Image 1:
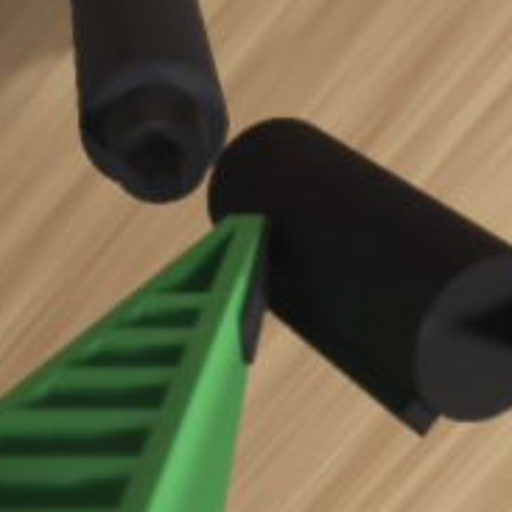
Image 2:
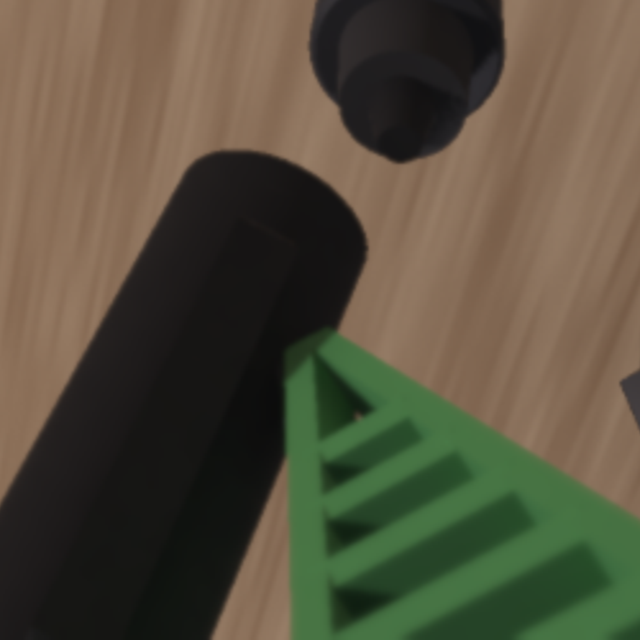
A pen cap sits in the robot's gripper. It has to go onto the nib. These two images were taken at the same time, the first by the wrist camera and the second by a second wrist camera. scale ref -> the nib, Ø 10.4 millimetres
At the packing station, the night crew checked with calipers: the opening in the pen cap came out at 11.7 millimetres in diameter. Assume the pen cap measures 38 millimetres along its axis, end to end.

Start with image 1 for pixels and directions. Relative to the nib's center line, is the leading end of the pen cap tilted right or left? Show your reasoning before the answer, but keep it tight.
Leading end at (273, 186)
30 mm back along its center line: (440, 303)
If it were straight, that would be at (324, 358)
The difference has a component of 126.5 px right
At about 12.41 px/mm, that's 126.5 / 12.41 = 10.2 mm
Its tail end leans asin(10.2 / 30) = 20° that way, so its leading end points left
Answer: left
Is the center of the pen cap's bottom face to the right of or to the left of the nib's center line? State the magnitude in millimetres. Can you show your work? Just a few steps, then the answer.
Leading end at (273, 186), nib at (165, 187)
Gap along the axis ≈ 2.8 mm
Pushed straight on, it lands at (269, 173)
Its miss has a component of 105.0 px right
Scale that way ≈ 10.48 px/mm
Offset = 105.0 / 10.48 = 10.0 mm
Answer: 10.0 mm right
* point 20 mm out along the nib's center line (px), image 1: (182, 294)
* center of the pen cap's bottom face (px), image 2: (272, 219)
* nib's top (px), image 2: (399, 144)
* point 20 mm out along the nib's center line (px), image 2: (388, 330)
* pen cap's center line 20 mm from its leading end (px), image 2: (159, 455)
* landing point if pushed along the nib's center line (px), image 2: (277, 197)
